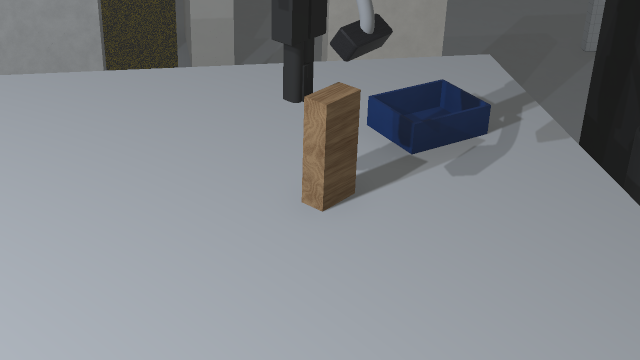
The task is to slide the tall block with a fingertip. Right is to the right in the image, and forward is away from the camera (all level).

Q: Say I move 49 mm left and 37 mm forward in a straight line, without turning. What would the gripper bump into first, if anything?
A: Nothing
